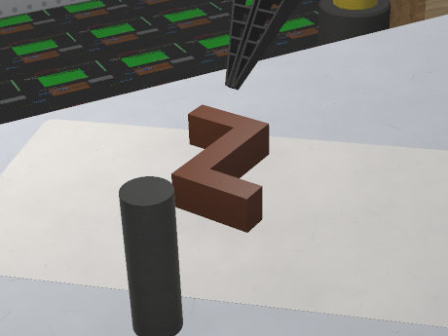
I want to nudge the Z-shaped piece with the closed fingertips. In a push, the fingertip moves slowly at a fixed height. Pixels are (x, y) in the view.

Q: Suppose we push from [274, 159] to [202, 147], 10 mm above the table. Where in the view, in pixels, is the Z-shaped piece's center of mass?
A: [222, 163]

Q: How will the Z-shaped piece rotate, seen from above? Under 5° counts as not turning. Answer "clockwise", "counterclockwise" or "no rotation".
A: counterclockwise
